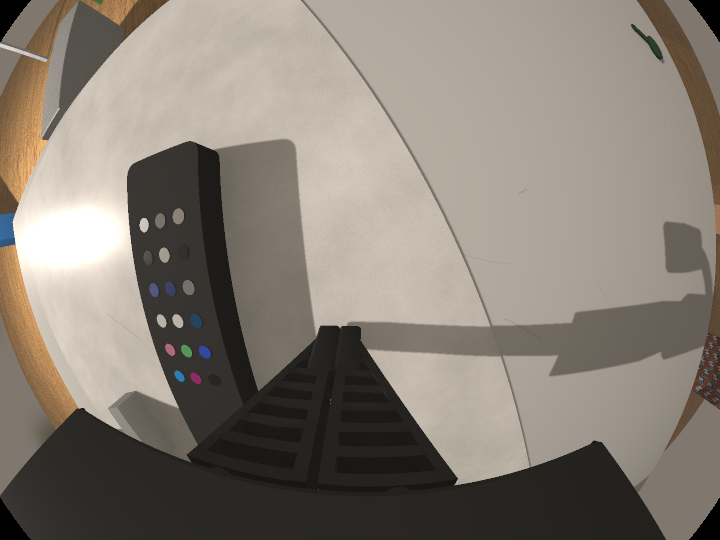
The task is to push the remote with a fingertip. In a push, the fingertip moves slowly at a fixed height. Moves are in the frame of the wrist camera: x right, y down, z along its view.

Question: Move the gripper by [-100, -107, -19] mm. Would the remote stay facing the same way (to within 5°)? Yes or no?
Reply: No
